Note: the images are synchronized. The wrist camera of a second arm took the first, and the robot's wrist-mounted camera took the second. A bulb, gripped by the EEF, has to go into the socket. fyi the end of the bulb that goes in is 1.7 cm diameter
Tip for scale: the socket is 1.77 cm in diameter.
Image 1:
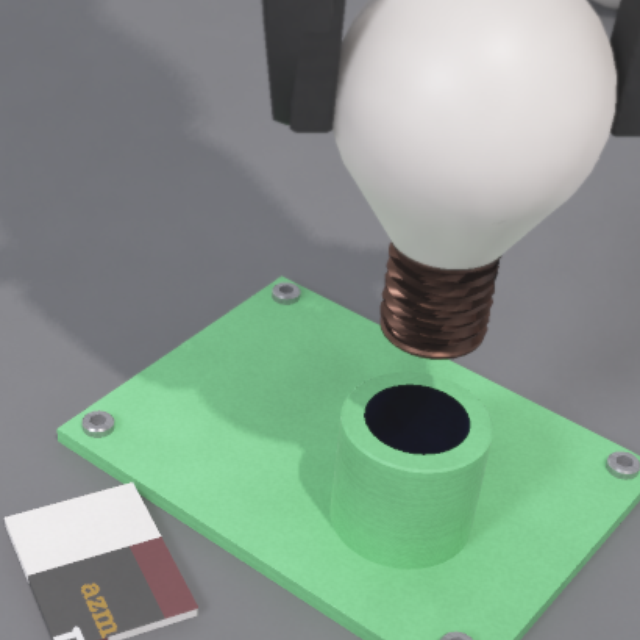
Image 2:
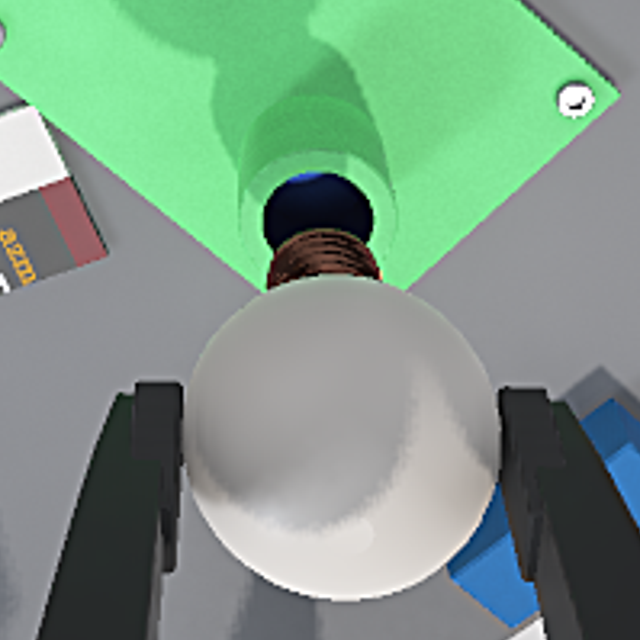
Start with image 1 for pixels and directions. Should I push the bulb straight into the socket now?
Yes. It's lined up and straight, so guide it straight in.
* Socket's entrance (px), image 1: (417,418)
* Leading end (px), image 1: (431,329)
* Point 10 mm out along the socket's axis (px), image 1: (425,371)
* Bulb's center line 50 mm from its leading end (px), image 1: (483,20)
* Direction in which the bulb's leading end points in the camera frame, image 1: [-0.04, 0.75, 0.66]
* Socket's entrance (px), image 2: (317,222)
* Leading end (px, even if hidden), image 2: (323,277)
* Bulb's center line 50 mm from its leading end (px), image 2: (344,490)
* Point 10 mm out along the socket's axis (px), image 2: (320,252)
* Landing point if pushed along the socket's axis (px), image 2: (317,220)
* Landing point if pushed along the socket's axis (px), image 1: (416,417)
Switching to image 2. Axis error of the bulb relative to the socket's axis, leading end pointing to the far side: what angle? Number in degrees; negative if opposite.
0
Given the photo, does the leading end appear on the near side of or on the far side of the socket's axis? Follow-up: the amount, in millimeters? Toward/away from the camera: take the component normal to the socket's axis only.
Near side, 0.3 mm
